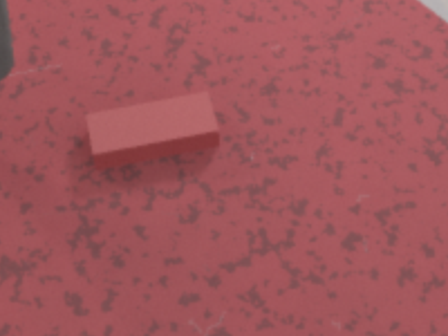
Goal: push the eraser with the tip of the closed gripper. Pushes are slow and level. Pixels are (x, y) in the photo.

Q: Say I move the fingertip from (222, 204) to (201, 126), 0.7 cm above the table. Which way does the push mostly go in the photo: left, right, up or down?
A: up

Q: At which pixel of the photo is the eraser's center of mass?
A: (152, 130)

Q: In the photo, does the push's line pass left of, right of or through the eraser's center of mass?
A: Right of it

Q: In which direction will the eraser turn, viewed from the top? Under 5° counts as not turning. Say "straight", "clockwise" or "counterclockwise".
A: counterclockwise
